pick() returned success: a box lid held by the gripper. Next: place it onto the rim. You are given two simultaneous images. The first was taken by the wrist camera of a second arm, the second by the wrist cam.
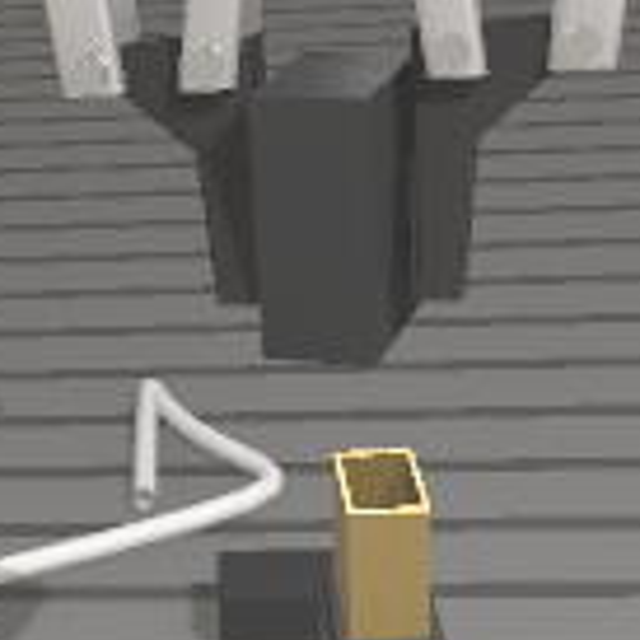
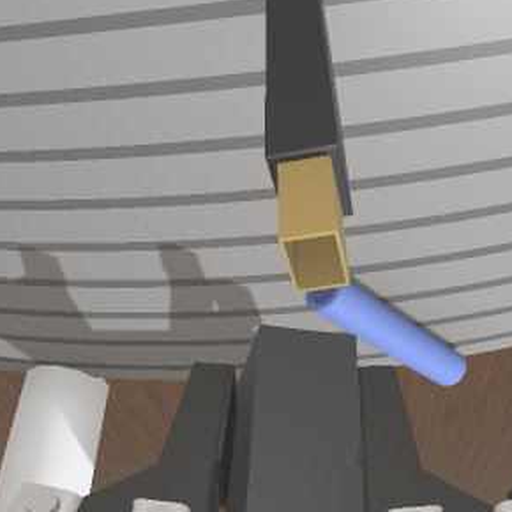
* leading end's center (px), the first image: (344,331)
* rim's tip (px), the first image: (380,480)
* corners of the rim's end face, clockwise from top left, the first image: (333,452), (410,448), (430,510), (348,514)
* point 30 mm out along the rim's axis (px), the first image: (380,277)
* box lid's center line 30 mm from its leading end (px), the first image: (335,111)
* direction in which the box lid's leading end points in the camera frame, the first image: [0.10, 0.91, 0.40]
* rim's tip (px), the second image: (315,263)
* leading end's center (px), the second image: (292,363)
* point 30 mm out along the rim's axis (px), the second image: (323,405)
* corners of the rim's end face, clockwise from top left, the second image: (278,238), (337,229), (350,285), (296,292)
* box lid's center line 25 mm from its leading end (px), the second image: (287,500)
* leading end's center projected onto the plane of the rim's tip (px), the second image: (290,262)
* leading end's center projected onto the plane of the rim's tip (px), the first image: (345,477)
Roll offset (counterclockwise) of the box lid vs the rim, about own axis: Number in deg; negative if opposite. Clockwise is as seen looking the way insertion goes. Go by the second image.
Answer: -23.1
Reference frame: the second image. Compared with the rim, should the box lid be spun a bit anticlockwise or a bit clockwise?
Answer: anticlockwise
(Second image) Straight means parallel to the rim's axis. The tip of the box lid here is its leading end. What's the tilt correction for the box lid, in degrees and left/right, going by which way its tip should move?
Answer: 1.9° left
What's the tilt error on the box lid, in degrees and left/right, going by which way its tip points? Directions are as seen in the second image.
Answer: 1.9° right
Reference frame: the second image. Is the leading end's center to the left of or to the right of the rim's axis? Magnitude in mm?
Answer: left, 4.8 mm
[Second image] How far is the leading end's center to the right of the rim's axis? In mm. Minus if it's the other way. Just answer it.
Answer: -4.8
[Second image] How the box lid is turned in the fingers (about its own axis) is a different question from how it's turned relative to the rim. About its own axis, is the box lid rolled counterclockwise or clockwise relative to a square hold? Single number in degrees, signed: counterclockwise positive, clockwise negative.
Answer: -11.9
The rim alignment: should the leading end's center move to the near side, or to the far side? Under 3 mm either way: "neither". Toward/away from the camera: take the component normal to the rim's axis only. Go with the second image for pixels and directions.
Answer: neither
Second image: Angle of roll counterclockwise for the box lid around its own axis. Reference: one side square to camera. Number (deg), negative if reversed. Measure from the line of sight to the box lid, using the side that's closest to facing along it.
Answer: -12.1
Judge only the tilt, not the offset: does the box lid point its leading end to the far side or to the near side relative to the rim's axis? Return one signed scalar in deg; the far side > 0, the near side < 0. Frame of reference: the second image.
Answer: 2.0
